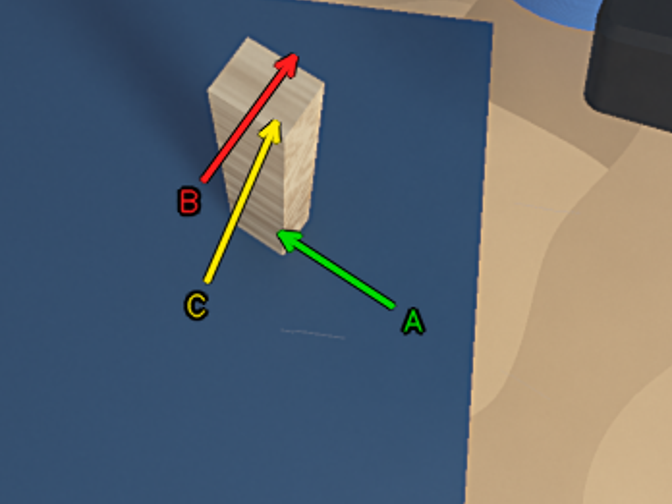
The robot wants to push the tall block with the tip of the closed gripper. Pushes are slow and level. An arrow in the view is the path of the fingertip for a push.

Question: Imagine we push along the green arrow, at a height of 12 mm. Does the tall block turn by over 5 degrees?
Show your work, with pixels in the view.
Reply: The push goes from (391, 305) to (281, 234).
In the view, it goes mostly left.
The center of mass is at (268, 168). Projected to the push's height, it's at (270, 212).
The push's line passes below the center of mass.
Pushing left, below the center of mass, turns it clockwise.
Answer: Yes
